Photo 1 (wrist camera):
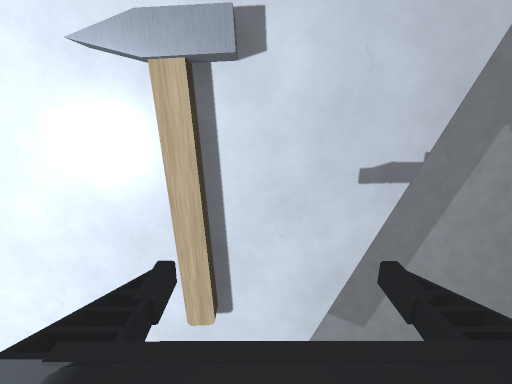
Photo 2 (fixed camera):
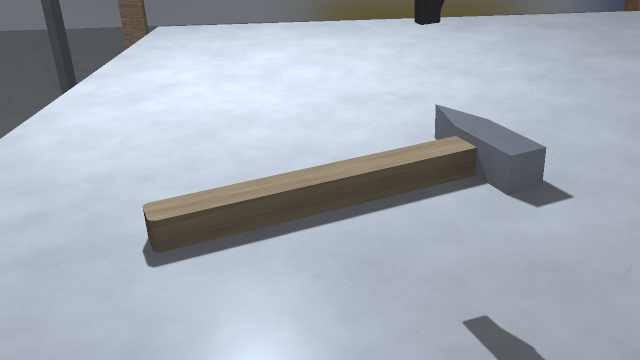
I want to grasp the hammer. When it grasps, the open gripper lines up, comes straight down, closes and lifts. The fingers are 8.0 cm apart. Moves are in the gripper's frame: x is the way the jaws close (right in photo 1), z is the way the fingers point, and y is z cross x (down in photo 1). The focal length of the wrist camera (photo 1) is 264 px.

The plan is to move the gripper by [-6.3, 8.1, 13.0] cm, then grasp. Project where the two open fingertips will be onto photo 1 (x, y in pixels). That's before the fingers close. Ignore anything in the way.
[154, 268] and [239, 268]

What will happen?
It swings in the fingers, since they grip too far from its center of mass.

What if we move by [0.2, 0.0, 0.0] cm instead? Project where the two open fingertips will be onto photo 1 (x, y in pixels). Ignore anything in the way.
[181, 272] and [383, 272]

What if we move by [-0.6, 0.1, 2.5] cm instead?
[177, 245] and [342, 245]

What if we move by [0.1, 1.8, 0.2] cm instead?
[184, 307] and [373, 307]
